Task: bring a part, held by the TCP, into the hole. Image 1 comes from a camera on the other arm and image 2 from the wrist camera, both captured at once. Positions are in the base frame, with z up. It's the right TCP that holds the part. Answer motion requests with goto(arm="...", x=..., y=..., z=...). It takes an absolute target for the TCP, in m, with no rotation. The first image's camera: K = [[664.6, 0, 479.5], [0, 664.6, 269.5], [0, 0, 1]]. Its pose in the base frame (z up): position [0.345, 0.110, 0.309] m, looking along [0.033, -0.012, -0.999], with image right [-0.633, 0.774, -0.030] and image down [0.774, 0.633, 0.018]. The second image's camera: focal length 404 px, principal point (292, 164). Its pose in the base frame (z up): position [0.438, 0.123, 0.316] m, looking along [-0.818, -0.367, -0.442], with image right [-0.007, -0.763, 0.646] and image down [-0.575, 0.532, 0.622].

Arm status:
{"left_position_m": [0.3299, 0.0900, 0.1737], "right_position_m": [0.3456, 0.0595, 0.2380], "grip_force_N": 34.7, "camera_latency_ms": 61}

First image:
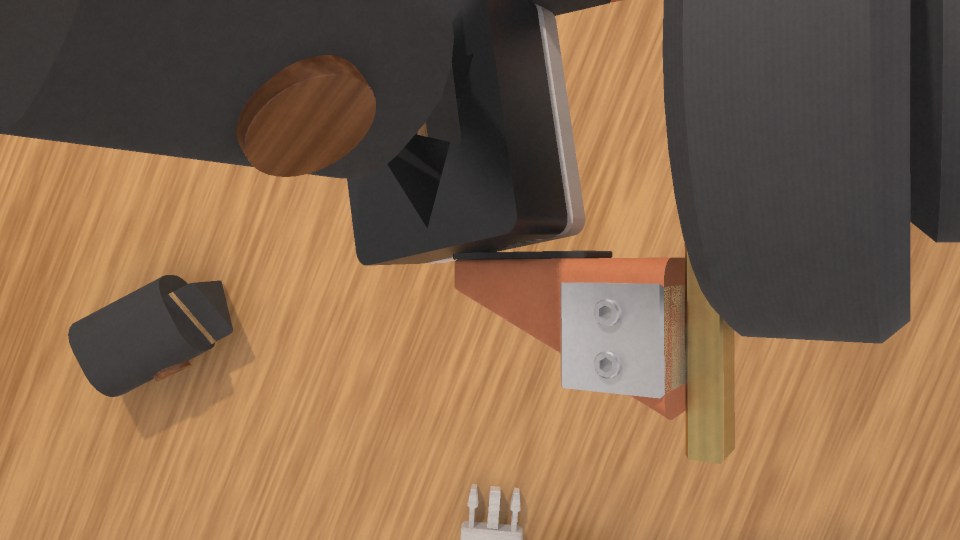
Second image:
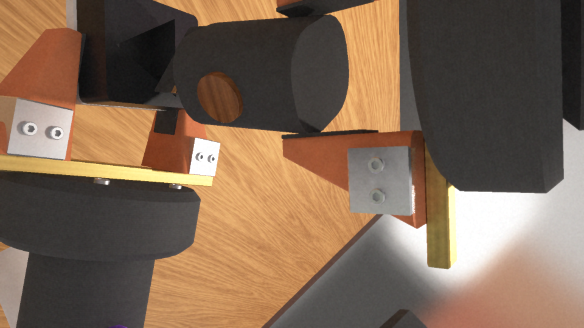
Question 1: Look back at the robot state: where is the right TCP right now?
[0.3456, 0.0595, 0.2380]

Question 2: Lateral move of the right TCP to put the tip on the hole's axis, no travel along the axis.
goto(arm="right", x=0.3551, y=0.0620, z=0.2347)

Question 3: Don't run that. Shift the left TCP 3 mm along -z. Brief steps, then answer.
Now at [0.3299, 0.0900, 0.1737]
Move by [0.0000, 0.0000, -0.0030]
x: 0.3299 + 0.0000 = 0.3299
y: 0.0900 + 0.0000 = 0.0900
z: 0.1737 - 0.0030 = 0.1707
Answer: goto(arm="left", x=0.3299, y=0.0900, z=0.1707)
